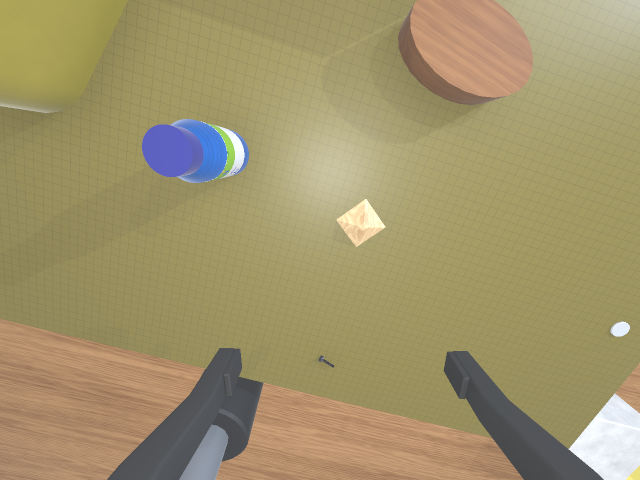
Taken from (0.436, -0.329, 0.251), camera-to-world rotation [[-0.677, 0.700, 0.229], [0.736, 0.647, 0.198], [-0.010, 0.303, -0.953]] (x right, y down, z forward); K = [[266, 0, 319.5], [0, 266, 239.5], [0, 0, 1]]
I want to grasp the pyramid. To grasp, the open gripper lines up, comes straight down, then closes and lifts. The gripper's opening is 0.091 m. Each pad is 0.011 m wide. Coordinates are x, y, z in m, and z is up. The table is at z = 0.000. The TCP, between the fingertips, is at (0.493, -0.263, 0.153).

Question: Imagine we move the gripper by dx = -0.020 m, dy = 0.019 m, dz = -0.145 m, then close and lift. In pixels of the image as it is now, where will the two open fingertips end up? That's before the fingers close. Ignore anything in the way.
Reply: (313, 247) and (408, 248)

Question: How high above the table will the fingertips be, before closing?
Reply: 0.008 m

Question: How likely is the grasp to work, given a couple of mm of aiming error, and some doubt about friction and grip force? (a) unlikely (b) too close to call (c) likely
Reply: a

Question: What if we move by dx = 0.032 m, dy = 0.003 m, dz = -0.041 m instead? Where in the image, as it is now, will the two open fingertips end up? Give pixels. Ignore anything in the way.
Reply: (233, 343) and (379, 345)

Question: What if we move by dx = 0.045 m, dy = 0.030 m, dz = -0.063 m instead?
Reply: (261, 355) and (385, 356)

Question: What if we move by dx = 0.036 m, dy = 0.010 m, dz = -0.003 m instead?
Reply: (215, 407) and (398, 410)

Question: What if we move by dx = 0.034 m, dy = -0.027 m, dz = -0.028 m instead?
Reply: (181, 331) and (343, 333)
